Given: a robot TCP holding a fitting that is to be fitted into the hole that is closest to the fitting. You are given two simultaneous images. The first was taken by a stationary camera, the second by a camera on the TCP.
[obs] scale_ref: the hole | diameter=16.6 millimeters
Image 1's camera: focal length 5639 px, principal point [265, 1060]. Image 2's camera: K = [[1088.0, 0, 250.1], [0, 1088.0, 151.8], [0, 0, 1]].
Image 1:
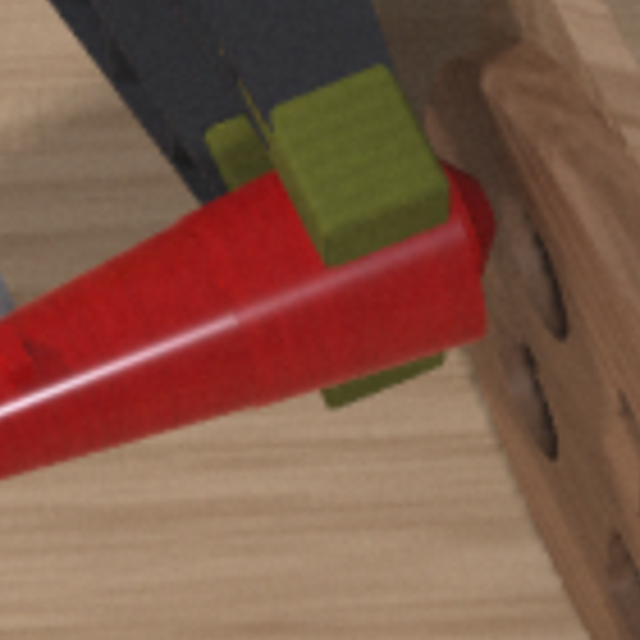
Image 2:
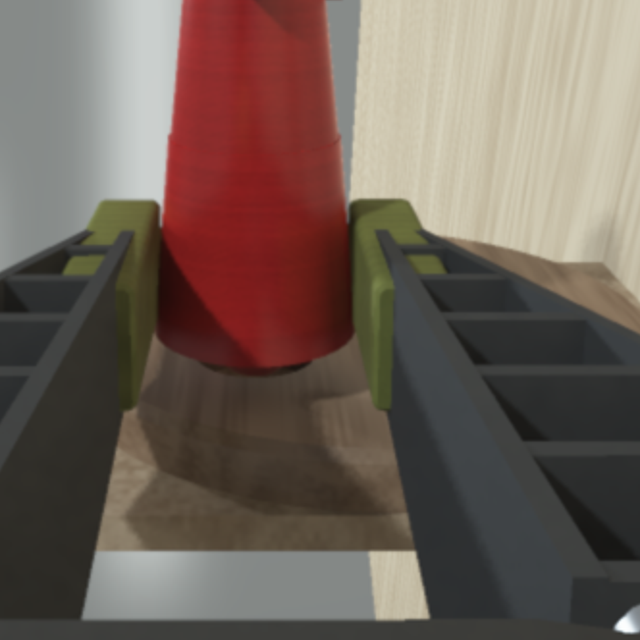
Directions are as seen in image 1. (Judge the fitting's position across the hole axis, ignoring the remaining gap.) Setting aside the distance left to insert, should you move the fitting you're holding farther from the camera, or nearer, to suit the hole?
Nearer

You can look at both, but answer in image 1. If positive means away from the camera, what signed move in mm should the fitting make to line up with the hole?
-4 mm

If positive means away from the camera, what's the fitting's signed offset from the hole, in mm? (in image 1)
+4 mm

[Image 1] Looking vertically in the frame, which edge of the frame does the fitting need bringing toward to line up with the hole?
The bottom edge

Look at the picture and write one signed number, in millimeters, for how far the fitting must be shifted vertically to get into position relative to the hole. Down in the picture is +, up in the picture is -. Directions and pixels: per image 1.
+8 mm

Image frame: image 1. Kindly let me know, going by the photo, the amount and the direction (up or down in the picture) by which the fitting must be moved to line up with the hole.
Down, 8 mm
